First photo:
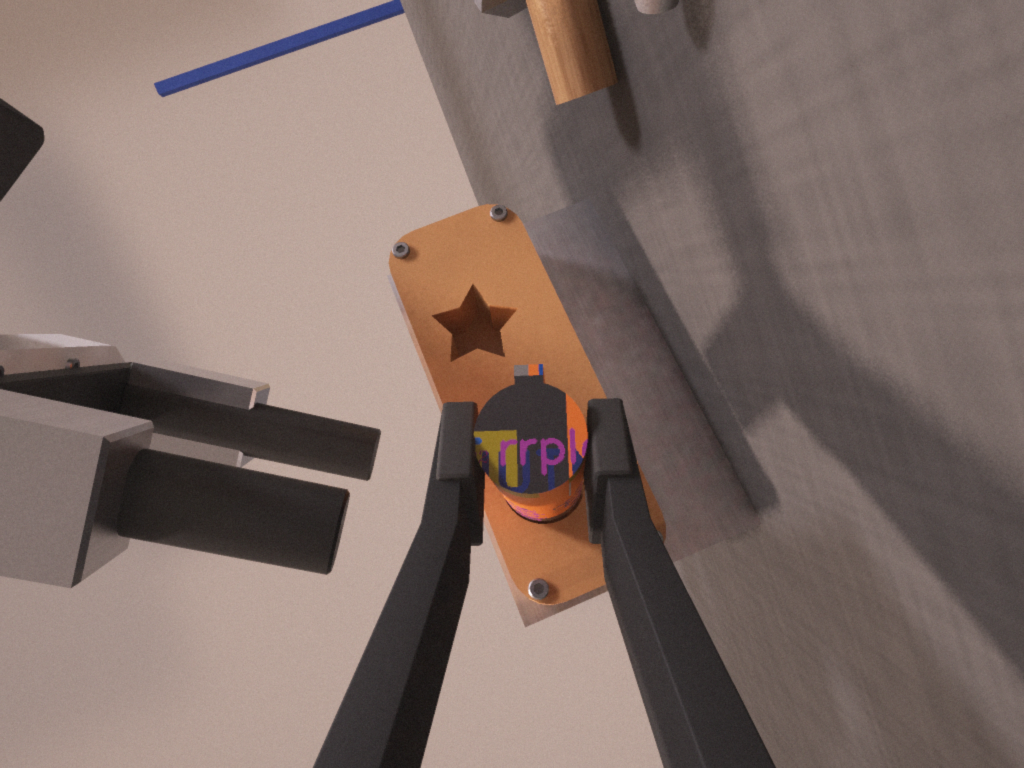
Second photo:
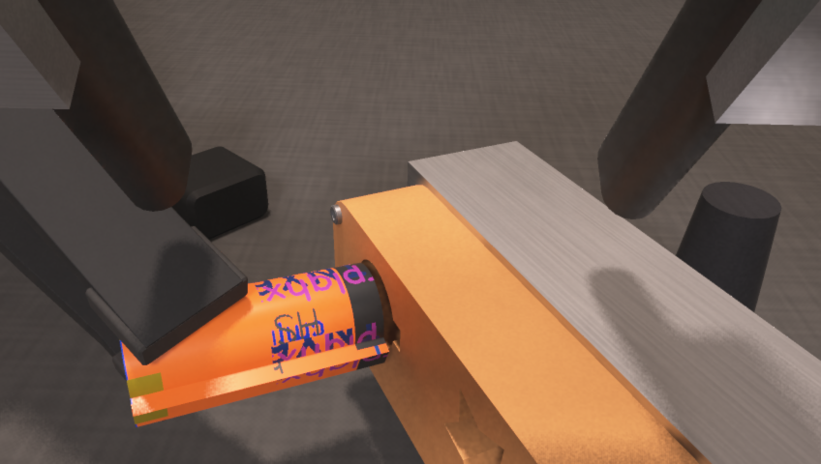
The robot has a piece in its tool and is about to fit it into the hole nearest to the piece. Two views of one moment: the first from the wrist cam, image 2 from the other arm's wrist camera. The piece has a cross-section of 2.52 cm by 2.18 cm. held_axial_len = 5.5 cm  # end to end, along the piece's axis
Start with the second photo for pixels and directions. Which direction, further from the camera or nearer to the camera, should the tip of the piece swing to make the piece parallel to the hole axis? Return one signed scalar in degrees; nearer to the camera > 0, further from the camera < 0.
+1
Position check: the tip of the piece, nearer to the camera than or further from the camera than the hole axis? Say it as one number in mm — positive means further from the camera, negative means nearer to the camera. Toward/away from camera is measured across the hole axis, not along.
-0.2
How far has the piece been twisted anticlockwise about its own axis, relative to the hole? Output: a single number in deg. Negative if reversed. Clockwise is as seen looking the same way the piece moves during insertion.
-22
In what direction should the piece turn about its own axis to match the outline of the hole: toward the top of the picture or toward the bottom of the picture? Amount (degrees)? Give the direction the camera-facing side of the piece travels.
22 deg up
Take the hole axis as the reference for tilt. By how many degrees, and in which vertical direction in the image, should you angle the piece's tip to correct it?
3° up
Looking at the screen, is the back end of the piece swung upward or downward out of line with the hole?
upward
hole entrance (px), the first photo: (543, 481)
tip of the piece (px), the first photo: (542, 479)
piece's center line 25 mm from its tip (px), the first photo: (537, 463)
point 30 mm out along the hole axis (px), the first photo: (543, 458)
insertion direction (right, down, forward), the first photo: [0.04, 0.32, 0.95]
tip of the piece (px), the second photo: (367, 306)
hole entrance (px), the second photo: (375, 304)
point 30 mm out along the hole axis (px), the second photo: (254, 337)
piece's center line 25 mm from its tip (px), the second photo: (265, 328)
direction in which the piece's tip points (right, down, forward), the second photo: [0.90, -0.16, 0.39]
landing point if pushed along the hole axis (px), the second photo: (375, 303)
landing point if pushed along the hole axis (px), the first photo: (542, 481)
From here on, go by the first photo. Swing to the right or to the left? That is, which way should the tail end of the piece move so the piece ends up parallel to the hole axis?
right
